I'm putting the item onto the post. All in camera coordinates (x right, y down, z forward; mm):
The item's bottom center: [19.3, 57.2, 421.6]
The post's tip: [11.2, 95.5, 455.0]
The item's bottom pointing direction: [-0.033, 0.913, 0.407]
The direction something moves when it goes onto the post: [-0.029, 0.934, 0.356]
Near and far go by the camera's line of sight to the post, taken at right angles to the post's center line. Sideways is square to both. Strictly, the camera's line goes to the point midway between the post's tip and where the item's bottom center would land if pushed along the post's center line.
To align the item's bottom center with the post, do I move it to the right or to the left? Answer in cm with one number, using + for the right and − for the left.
-0.76
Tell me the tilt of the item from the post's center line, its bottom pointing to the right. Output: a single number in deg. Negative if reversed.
-0.4
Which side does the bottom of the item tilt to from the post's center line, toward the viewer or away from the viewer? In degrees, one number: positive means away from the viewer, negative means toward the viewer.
3.1
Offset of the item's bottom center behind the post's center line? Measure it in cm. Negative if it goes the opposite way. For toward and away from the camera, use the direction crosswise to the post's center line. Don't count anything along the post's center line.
-1.71
